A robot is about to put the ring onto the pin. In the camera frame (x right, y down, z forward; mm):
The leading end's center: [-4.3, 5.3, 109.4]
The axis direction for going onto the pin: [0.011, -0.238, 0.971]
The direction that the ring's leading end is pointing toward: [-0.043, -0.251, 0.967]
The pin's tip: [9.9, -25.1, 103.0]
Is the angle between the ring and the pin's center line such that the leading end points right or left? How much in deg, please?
3° left
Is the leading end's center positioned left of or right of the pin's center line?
left
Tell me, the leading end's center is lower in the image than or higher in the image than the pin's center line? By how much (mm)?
31.0 mm lower
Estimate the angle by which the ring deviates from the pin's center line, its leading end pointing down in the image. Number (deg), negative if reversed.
-1
